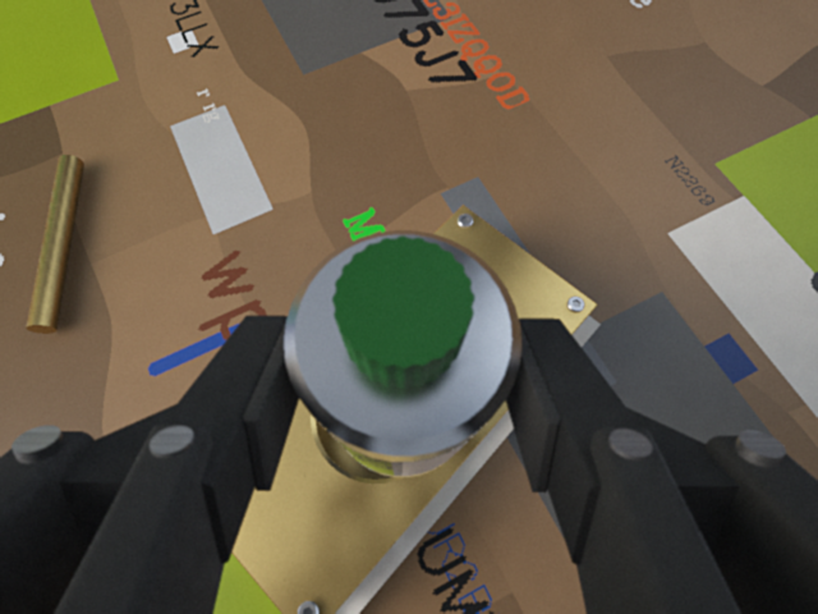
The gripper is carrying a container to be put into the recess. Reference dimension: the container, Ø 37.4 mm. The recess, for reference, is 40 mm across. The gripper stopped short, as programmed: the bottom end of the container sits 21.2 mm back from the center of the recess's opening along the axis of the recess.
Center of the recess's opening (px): (377, 412)
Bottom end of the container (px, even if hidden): (402, 405)
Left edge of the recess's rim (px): (314, 412)
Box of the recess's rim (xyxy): [314, 351, 441, 478]
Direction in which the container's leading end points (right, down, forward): [-0.01, 0.38, 0.93]
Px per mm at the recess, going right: 3.2
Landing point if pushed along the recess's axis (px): (405, 418)
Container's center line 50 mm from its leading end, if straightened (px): (390, 352)
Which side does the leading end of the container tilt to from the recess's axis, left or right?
Left
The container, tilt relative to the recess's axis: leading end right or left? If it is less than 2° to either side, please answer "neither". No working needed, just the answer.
Left
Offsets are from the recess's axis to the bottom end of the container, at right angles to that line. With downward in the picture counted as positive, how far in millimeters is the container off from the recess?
+1.9 mm
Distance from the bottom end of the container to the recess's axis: 0.89 cm
